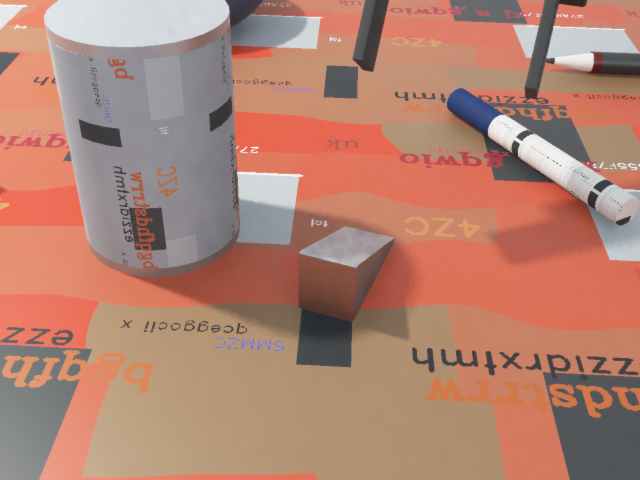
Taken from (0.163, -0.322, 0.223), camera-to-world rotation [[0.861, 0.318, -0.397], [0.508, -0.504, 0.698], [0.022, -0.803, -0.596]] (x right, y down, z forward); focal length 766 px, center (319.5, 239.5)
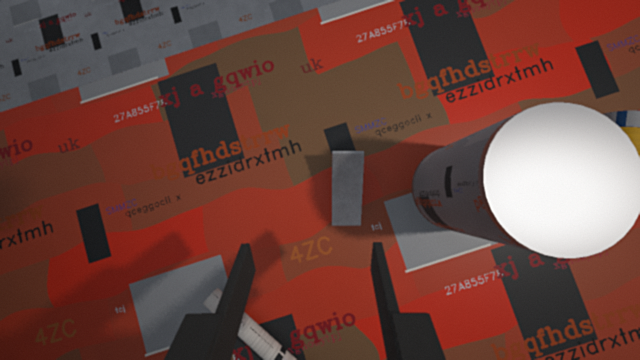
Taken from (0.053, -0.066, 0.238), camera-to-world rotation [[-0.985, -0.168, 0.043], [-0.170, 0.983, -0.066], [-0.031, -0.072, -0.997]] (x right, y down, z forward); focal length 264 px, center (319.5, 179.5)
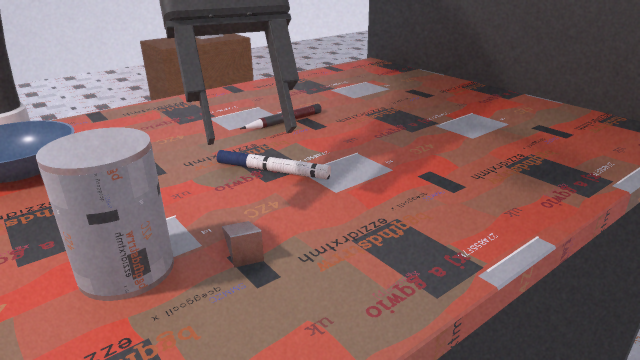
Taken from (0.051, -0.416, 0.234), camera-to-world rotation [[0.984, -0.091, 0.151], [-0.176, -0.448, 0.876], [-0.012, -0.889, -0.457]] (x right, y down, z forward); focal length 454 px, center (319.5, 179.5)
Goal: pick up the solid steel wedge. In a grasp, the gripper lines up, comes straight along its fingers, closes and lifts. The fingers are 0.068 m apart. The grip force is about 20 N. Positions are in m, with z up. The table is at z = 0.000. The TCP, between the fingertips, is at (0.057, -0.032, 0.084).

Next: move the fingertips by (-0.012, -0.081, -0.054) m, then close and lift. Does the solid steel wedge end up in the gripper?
Yes.

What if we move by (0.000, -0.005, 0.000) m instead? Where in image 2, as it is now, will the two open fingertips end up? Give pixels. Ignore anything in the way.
(254, 249) and (372, 248)

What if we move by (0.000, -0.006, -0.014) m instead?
(260, 243) and (369, 242)
